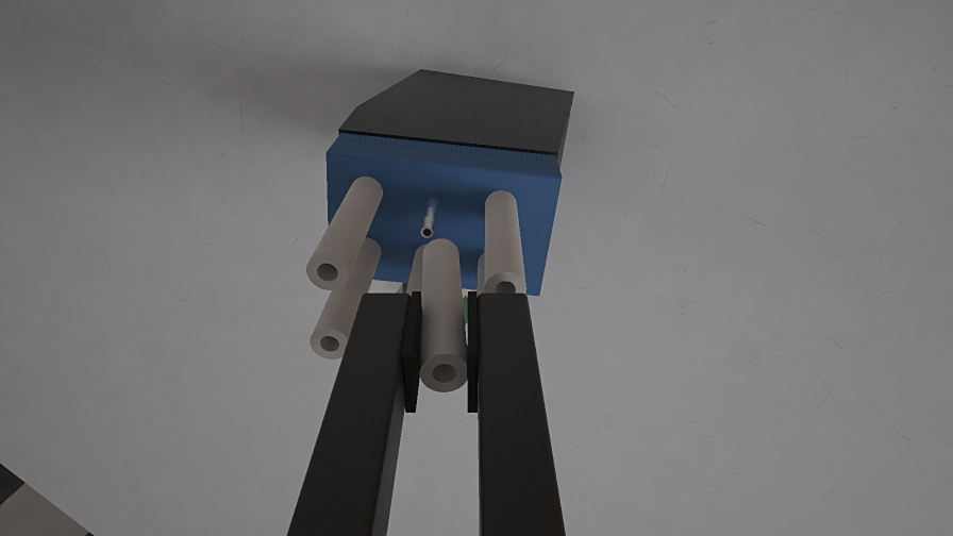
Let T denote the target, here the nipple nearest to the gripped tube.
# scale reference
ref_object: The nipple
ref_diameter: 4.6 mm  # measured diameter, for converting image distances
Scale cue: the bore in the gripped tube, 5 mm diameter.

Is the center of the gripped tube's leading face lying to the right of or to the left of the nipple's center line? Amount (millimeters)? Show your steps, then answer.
Leading end at (440, 254), nipple at (427, 232)
Gap along the axis ≈ 1.6 mm
Pushed straight on, it lands at (441, 251)
Its miss has a component of 17.4 px to the right
Scale that way ≈ 3.53 px/mm
Offset = 17.4 / 3.53 = 4.9 mm
So: 4.9 mm right

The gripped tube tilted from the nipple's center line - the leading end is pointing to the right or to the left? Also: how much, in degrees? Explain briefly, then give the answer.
Leading end at (440, 254)
50 mm back along its center line: (444, 367)
If it were straight, that would be at (424, 367)
The difference has a component of 19.9 px to the right
At about 4.81 px/mm, that's 19.9 / 4.81 = 4.1 mm
Its back end leans asin(4.1 / 50) = 5° that way, so its leading end points to the left
So: 5° left

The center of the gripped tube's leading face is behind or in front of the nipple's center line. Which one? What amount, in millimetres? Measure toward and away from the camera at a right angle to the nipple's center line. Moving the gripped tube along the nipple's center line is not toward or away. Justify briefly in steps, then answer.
Leading end at (440, 254), nipple at (427, 232)
Gap along the axis ≈ 1.6 mm
Pushed straight on, it lands at (441, 251)
Its miss has a component of 16.2 px away from the viewer
Scale that way ≈ 3.13 px/mm
Offset = 16.2 / 3.13 = 5.2 mm
So: 5.2 mm behind

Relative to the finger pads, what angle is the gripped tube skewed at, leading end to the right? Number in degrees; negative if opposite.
-3
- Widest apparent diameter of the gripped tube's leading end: 36 px
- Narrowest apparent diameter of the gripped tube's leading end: 31 px
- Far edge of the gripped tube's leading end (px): (438, 269)
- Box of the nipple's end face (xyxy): [420, 226, 433, 238]
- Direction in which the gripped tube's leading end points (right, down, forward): [-0.06, -0.50, 0.87]
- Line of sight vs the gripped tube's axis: 28°
